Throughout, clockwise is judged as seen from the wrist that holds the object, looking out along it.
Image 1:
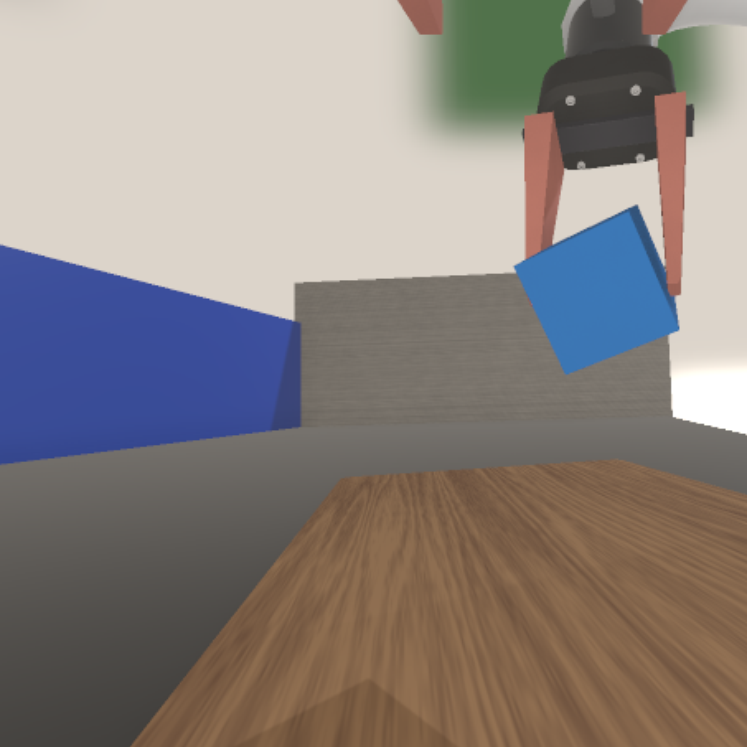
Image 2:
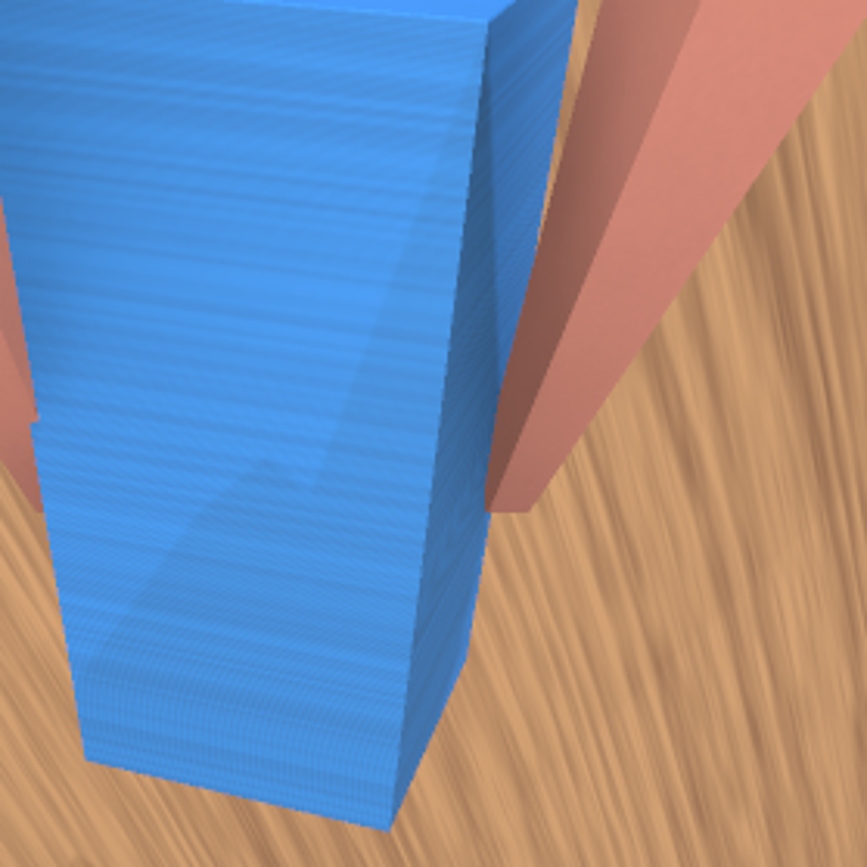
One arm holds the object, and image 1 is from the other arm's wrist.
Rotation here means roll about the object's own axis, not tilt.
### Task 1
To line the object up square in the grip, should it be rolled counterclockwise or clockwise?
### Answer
Counterclockwise
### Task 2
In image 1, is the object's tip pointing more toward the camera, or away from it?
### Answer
Toward
